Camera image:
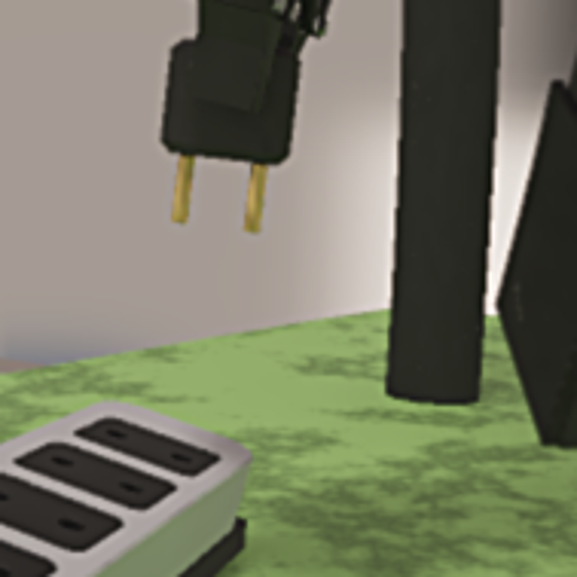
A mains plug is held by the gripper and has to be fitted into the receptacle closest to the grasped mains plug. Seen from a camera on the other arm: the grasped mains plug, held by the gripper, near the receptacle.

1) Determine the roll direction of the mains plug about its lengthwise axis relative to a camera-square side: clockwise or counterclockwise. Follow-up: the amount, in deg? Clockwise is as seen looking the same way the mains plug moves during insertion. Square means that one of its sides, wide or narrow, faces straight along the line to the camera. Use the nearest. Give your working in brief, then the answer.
Across its tip, its midline runs from x=171, y=222 to x=259, y=234
Square to the camera, that would run from x=169, y=222 to x=260, y=233
So it's rolled about 14° clockwise
Answer: Clockwise, 14°
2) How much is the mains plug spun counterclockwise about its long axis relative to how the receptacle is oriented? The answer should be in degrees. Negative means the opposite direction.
3
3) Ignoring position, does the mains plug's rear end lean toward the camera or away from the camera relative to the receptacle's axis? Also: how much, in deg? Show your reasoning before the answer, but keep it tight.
If it were straight, the mains plug would be seen about 83° from end-on
It's seen about 89° from end-on
Its rear end leans 89 - 83 = 6° away from the camera, so its tip points toward the camera
Answer: Away, 6°
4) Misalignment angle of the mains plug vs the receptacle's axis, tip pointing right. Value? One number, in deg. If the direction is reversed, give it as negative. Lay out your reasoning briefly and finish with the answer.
Tip at x=214, y=227
20 mm back along its center line: x=224, y=149
If it were straight, that would be at x=234, y=152
The difference has a component of 10.6 px left
At about 3.99 px/mm, that's 10.6 / 3.99 = 2.7 mm
Its rear end leans asin(2.7 / 20) = 8° that way, so its tip points right
Answer: 8
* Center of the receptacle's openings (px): x=148, y=445
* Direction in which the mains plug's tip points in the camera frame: [-0.11, 0.97, 0.23]
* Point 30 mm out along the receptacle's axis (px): x=176, y=340
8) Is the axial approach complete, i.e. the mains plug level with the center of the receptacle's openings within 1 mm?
No
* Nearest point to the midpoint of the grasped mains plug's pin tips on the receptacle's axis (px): x=207, y=222
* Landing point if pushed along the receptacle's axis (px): x=155, y=454
